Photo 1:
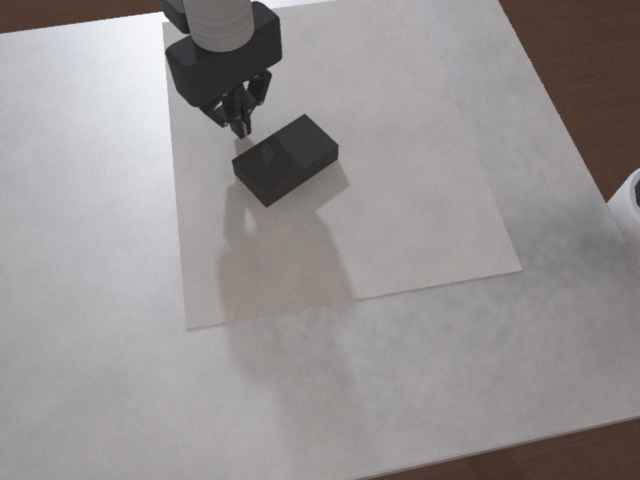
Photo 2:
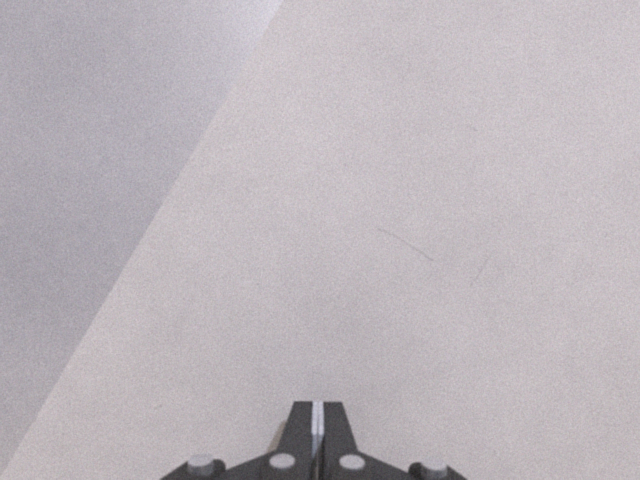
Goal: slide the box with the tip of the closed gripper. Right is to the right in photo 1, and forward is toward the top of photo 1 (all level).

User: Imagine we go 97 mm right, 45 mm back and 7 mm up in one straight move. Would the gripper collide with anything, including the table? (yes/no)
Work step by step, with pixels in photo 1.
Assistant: Path of the gripper's tip: [241, 131] to [335, 162]
Height above the table: 7 mm to 14 mm
After 30 mm, a finger hits the box at [271, 144].
Answer: yes
